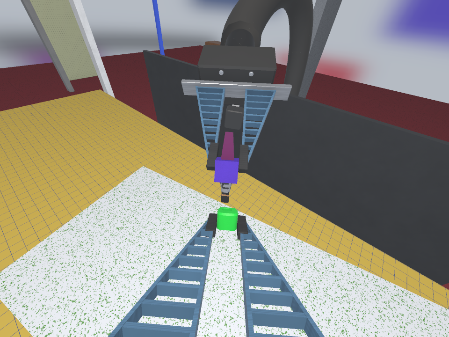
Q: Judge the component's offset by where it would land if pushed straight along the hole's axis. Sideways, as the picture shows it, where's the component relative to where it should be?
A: Too far left
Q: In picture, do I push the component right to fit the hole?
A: Yes
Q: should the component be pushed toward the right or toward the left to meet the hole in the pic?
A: toward the right
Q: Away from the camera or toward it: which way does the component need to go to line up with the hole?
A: toward
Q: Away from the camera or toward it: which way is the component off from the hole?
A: away
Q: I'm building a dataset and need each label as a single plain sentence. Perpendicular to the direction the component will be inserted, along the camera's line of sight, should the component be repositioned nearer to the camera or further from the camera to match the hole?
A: It should be repositioned nearer to the camera.
